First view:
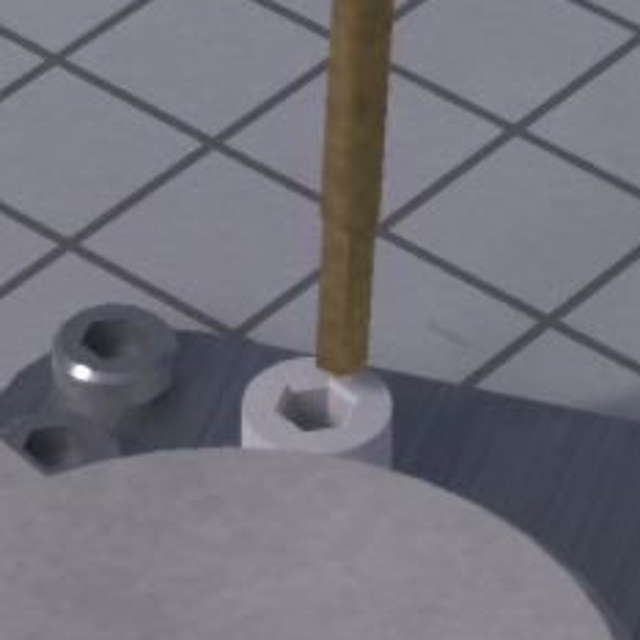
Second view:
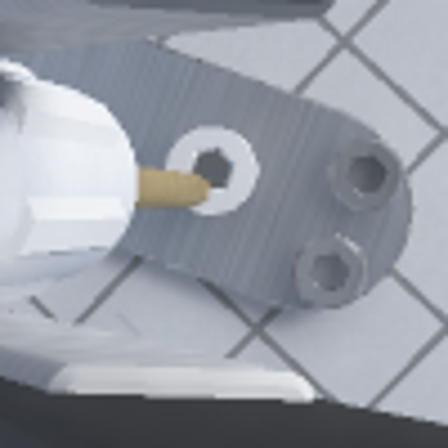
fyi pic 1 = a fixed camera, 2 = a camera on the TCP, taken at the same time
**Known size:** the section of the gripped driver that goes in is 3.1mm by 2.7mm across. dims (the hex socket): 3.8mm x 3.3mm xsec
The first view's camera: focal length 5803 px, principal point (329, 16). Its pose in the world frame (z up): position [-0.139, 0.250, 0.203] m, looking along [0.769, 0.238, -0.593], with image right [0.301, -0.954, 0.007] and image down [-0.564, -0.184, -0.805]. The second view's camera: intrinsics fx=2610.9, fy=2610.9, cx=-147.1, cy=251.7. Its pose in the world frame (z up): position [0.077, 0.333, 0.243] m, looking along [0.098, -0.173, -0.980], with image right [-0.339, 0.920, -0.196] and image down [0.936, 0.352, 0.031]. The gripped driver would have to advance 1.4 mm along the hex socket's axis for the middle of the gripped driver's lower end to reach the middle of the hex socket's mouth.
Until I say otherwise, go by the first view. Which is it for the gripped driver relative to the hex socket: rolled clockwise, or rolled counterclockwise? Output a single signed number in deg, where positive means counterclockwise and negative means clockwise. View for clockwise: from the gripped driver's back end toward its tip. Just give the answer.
17
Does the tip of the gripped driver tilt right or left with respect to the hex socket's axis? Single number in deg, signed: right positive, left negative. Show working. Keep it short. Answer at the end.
Tip at (340, 361)
20 mm back along its center line: (359, 58)
If it were straight, that would be at (344, 55)
The difference has a component of 15.3 px right
At about 19.86 px/mm, that's 15.3 / 19.86 = 0.8 mm
Its back end leans asin(0.8 / 20) = 2° that way, so its tip points left
=> -2
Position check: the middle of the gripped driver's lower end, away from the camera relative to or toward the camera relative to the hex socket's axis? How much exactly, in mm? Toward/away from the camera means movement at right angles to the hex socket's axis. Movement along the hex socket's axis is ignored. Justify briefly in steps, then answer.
Tip at (340, 361), hex socket at (317, 404)
Gap along the axis ≈ 1.4 mm
Pushed straight in, it lands at (340, 382)
Its miss has a component of 22.8 px away from the camera
Scale that way ≈ 12.31 px/mm
Offset = 22.8 / 12.31 = 1.9 mm
=> Away, 1.9 mm
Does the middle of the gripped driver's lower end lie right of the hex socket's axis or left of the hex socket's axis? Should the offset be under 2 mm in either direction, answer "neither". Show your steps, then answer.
Tip at (340, 361), hex socket at (317, 404)
Gap along the axis ≈ 1.4 mm
Pushed straight in, it lands at (340, 382)
Its miss has a component of 23.4 px right
Scale that way ≈ 19.08 px/mm
Offset = 23.4 / 19.08 = 1.2 mm
=> neither
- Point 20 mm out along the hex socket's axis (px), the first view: (319, 99)
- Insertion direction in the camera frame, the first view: [-0.01, 0.81, 0.59]
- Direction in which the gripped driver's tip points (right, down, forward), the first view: [-0.05, 0.80, 0.60]
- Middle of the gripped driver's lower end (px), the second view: (194, 190)
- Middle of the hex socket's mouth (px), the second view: (210, 170)
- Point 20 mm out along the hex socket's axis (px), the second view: (195, 170)
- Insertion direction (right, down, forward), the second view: [0.20, -0.03, 0.98]
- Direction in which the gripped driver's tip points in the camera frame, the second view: [0.23, -0.02, 0.97]
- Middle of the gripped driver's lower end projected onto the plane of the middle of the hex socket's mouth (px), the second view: (195, 190)
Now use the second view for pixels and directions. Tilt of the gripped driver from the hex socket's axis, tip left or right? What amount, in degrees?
Right, 2 deg
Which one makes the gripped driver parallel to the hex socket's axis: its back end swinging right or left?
Right
